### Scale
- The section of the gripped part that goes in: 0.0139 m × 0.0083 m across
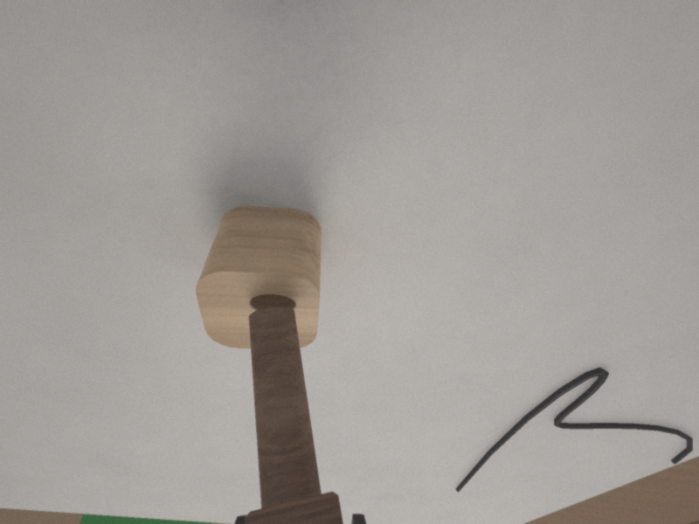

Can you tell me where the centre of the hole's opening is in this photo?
(272, 304)
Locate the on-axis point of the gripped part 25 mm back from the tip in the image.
(280, 393)
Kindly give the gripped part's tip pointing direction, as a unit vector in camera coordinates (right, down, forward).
[-0.21, -0.80, 0.56]
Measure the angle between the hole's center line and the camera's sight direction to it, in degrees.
49
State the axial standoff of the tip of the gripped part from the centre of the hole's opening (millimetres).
3.1
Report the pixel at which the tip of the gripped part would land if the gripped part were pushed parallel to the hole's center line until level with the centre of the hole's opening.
(272, 304)
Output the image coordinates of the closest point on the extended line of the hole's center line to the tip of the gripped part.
(271, 312)
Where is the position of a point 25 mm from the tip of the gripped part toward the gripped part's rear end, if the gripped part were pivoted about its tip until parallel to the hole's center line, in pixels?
(260, 386)
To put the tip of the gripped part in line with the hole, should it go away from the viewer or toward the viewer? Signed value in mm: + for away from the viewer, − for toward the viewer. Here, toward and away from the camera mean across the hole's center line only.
0.0
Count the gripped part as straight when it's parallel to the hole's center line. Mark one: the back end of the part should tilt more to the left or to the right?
left
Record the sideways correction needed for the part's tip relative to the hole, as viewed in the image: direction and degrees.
Right, 13°
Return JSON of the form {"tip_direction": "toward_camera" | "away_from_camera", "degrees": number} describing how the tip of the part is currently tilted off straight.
{"tip_direction": "toward_camera", "degrees": 10}
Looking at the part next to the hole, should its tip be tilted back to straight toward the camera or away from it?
Its tip should be tilted back away from the camera.
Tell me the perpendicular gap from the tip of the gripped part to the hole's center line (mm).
0.0
